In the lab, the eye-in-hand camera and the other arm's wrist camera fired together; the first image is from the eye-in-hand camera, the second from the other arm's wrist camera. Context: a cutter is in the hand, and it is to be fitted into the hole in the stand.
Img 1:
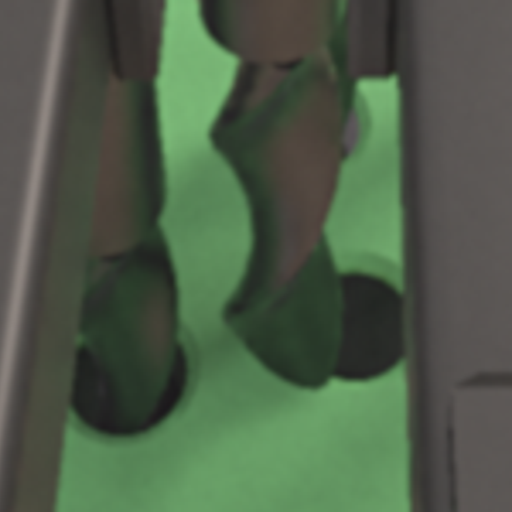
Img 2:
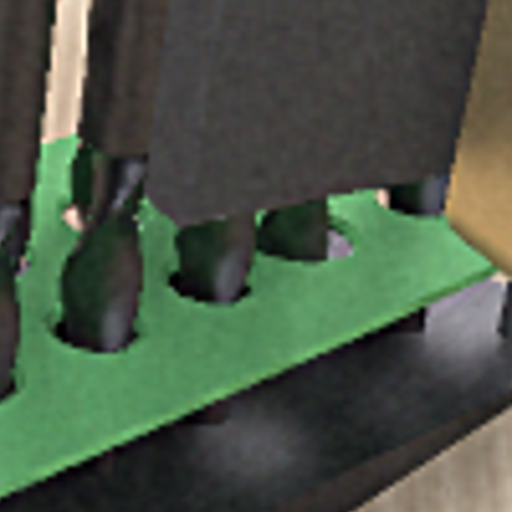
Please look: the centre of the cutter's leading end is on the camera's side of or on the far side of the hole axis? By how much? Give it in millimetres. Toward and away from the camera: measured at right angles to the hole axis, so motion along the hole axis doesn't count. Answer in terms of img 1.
camera's side, 2.2 mm
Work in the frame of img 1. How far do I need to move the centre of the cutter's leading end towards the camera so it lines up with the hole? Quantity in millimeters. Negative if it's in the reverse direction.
-2.2
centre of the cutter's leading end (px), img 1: (282, 347)
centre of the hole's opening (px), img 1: (354, 317)
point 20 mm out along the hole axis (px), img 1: (356, 163)
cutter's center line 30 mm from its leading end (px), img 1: (274, 107)
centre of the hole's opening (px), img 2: (315, 234)
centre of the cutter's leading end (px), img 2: (288, 251)
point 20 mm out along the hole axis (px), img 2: (344, 77)
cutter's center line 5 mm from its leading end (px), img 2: (295, 213)
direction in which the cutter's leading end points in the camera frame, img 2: [-0.07, 0.84, 0.54]
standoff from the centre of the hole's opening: 0.2 mm
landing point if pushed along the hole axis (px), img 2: (288, 253)
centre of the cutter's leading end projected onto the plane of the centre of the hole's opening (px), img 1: (282, 348)
